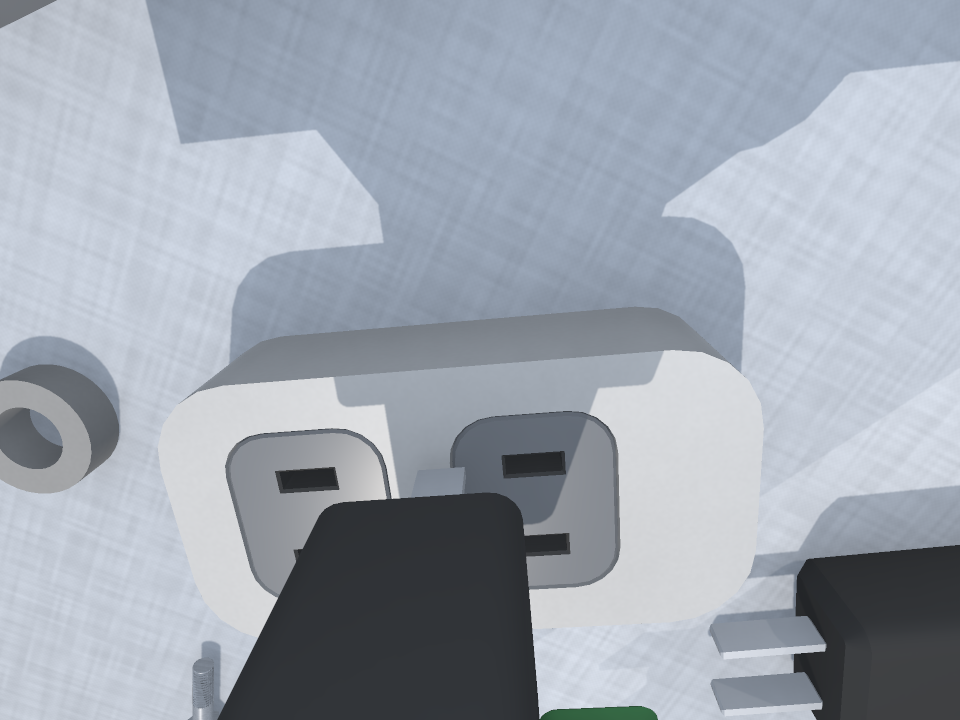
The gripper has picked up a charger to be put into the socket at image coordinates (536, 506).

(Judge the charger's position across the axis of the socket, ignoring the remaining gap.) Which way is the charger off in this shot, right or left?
It's off to the left.
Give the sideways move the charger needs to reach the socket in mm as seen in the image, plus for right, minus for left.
+12.2 mm
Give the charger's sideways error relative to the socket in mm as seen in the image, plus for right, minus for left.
-12.2 mm
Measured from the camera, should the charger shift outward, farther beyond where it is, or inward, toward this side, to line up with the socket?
Inward
